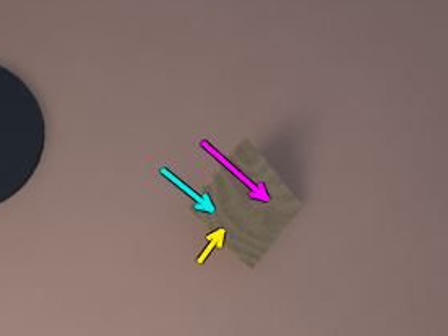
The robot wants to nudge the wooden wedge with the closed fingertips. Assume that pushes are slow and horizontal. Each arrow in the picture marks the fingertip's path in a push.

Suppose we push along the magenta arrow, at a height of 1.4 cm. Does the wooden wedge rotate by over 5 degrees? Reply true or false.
true
